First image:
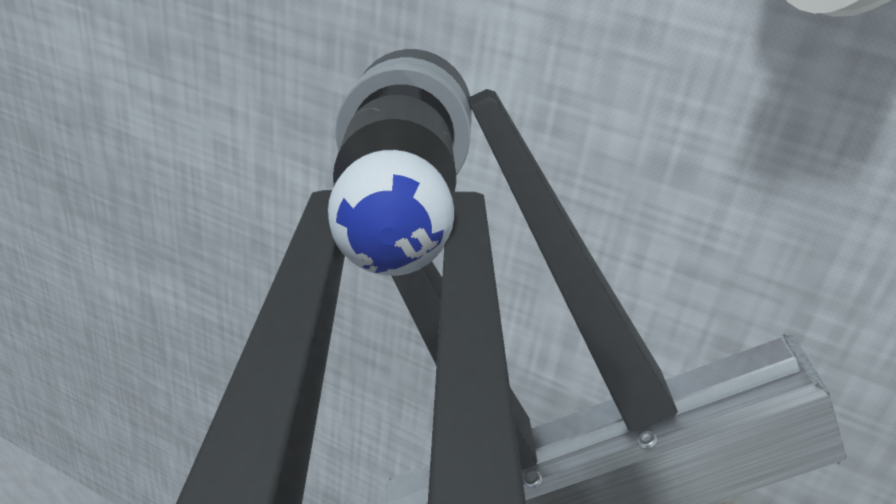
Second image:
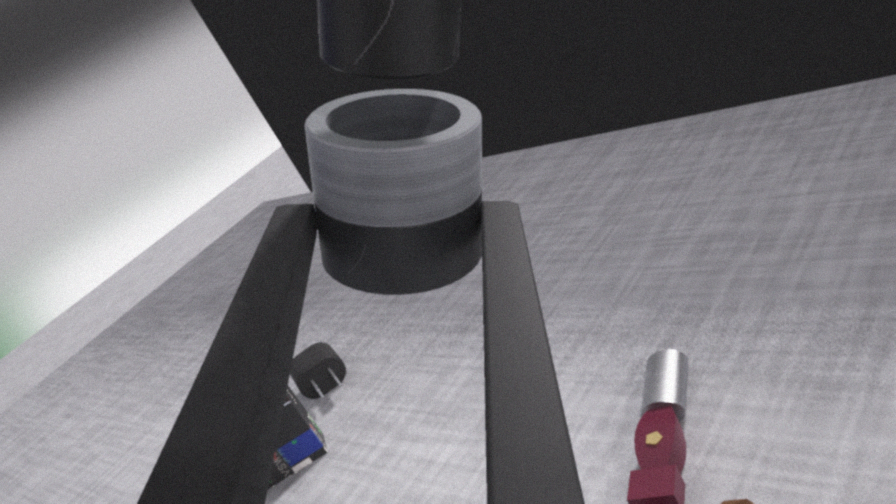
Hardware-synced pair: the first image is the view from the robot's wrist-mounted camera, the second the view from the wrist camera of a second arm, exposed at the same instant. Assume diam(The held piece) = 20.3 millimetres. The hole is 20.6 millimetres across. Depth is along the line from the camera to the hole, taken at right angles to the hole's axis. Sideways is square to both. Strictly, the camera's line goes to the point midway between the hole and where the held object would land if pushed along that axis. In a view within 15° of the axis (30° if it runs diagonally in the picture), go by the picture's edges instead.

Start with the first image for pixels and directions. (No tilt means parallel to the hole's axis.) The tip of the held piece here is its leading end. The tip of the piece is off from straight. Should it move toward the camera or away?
toward
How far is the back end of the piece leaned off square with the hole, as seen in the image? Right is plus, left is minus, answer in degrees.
4°
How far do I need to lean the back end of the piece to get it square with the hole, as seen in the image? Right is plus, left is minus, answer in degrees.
-4°
